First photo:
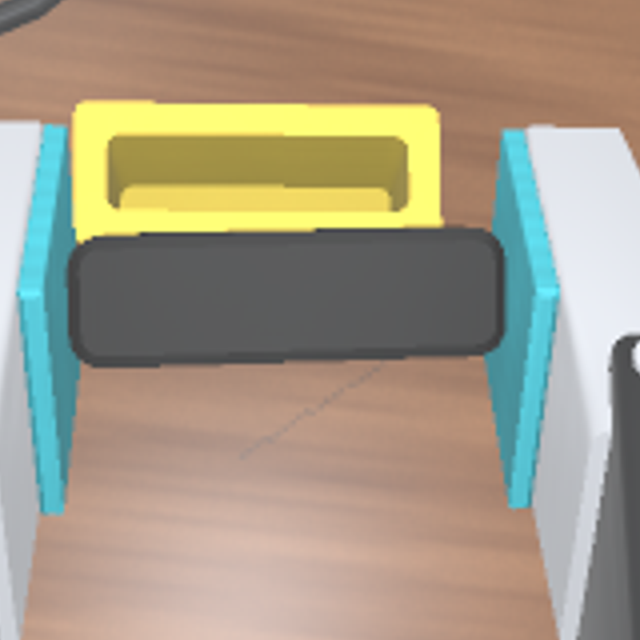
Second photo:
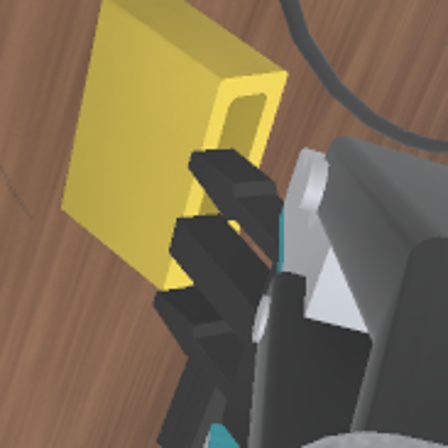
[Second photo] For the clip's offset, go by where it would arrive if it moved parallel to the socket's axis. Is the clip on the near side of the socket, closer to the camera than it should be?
Yes
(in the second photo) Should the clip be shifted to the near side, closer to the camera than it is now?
No
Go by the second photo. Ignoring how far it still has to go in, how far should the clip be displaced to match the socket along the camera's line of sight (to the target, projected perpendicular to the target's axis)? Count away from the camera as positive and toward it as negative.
+9 mm
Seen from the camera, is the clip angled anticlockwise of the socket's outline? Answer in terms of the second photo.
Yes
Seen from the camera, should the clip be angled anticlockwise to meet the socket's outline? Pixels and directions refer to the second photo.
No
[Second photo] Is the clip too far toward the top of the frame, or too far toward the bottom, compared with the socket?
Too far toward the bottom
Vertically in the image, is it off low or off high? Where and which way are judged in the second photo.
Low
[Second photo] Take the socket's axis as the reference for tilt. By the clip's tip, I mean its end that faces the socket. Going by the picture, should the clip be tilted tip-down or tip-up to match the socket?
tip-down
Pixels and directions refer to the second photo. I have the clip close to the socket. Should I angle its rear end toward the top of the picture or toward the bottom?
Top
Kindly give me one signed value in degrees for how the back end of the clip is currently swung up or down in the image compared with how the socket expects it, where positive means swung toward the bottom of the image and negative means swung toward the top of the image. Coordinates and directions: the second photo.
+8°
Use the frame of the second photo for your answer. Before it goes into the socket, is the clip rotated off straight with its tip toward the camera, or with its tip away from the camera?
It's rotated with its tip away from the camera.
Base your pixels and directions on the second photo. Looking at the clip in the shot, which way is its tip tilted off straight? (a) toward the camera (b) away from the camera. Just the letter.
b
